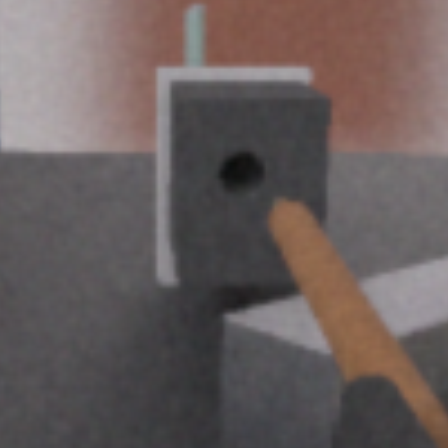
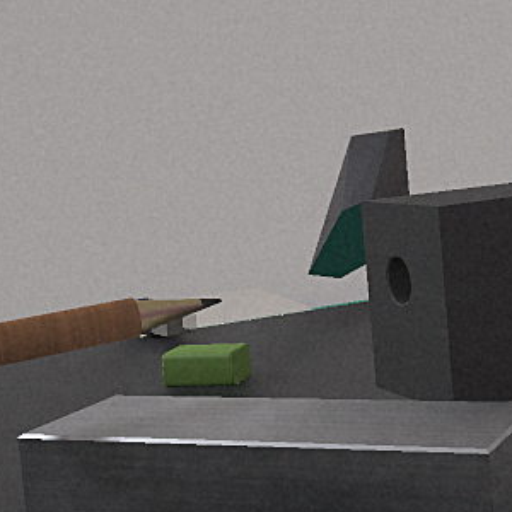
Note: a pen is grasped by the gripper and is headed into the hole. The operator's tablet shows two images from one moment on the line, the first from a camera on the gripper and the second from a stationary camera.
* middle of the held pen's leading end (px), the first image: (277, 199)
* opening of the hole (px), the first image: (242, 174)
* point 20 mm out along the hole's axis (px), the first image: (252, 190)
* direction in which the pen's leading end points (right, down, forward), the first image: [-0.01, -0.33, 0.94]
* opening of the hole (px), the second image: (398, 281)
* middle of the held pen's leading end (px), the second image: (220, 300)
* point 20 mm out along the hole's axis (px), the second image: (316, 294)
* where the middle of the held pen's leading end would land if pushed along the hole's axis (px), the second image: (402, 270)
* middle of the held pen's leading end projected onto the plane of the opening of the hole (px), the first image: (252, 163)
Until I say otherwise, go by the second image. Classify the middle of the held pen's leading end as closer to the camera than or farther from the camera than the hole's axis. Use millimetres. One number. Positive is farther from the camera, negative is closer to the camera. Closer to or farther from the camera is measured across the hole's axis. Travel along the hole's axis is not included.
-2.6
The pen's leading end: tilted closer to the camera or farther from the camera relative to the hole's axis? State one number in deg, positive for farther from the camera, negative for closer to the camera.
-0.4
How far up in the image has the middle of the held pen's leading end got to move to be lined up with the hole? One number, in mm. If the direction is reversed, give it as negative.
-2.1
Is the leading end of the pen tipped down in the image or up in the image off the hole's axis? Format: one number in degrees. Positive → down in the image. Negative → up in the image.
-2.0
